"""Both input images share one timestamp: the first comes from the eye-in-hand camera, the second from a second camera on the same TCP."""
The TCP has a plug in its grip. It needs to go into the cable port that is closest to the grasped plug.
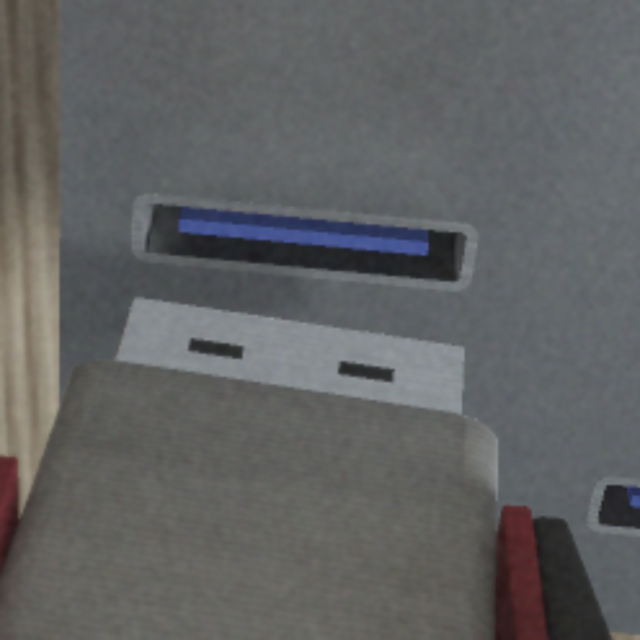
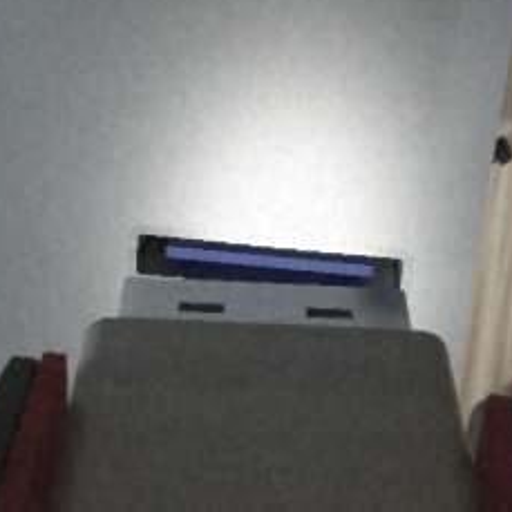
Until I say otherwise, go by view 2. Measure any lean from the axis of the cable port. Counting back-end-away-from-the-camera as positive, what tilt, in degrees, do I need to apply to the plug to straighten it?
4.7 degrees

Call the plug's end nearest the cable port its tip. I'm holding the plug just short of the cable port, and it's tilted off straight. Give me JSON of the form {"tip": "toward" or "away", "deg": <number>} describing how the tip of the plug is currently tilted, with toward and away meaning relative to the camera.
{"tip": "away", "deg": 4.7}

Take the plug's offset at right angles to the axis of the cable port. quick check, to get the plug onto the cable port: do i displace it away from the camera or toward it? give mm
away from the camera, 3.2 mm

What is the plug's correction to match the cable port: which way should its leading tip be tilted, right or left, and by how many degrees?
Right, 4.3 degrees

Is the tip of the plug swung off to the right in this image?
No.

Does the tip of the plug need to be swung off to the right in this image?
Yes.
